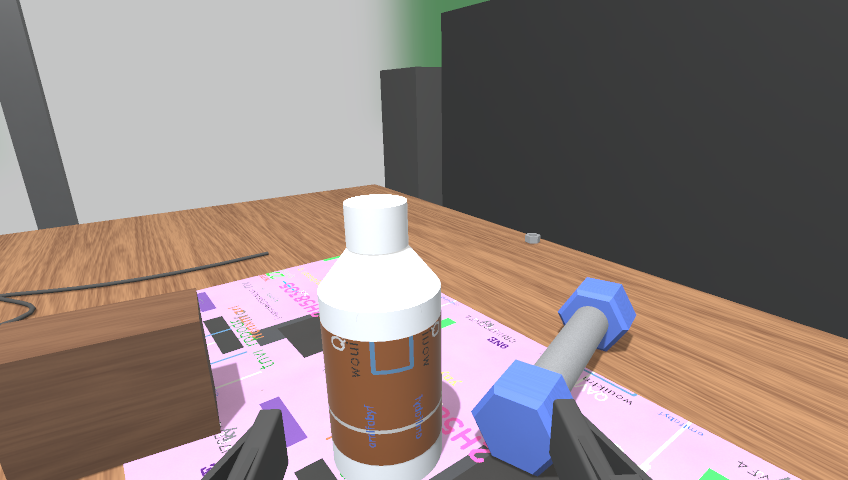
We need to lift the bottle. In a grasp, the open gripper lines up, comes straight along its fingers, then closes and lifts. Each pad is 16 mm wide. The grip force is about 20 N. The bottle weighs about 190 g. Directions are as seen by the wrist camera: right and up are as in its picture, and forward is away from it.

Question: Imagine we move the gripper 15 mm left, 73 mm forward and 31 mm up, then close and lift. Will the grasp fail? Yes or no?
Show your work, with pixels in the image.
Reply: Open fingertips: [302, 294] and [471, 289]
Their height above the table: 93 mm
Way in: clear.
The fingers overlap it by 19 mm from their tips.
Width at the pads: 52 mm
Once gripped, the pads press on it about 25° from head-on.
Weight: about 190 g
Center of mass: [383, 354]
The pads can hold that.
Answer: No

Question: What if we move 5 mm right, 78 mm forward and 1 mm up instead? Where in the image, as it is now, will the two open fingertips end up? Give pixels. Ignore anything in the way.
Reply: [350, 360] and [514, 354]

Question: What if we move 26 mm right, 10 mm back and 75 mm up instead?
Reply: [375, 162] and [662, 156]
